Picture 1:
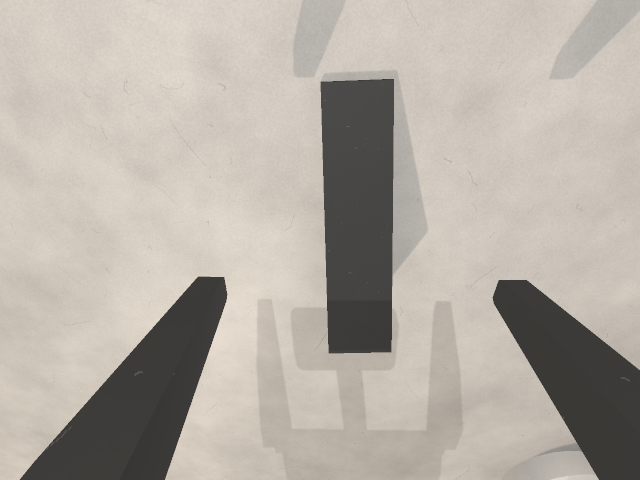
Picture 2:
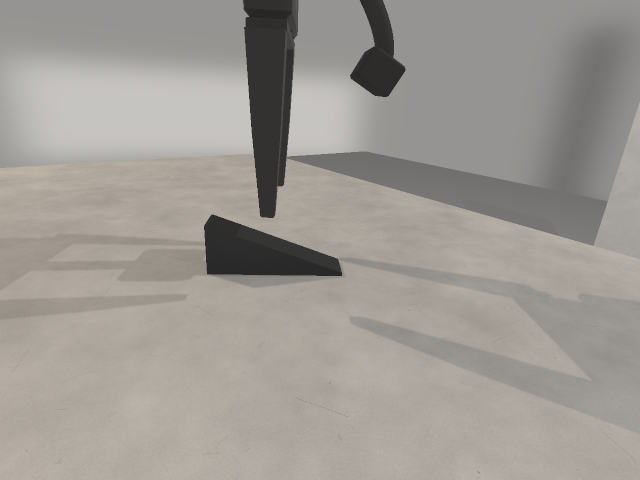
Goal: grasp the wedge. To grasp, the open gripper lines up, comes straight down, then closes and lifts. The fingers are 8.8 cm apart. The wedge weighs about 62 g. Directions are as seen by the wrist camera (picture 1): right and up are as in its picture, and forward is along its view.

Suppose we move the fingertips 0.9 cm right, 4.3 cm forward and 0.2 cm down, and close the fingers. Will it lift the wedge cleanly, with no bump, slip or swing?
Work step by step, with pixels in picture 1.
Open fingertips: [272, 276] and [463, 278]
Their height above the table: 2.2 cm
Way in: clear.
The fingers overlap it by 1.1 cm from their tips.
Width at the pads: 2.8 cm
Once gripped, the pads press on it head-on.
Weight: about 62 g
Center of mass: [356, 249], 1.0 cm horizontally from the middle of where it's gripped
The pads can hold that.
Answer: Yes.

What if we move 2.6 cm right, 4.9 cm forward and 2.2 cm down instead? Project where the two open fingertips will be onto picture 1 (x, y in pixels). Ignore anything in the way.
[309, 318] and [494, 320]

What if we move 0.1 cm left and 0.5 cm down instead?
[223, 301] and [493, 304]

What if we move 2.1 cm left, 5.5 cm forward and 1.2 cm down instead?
[216, 293] and [393, 295]

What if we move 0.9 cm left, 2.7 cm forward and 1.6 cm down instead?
[223, 314] and [437, 317]
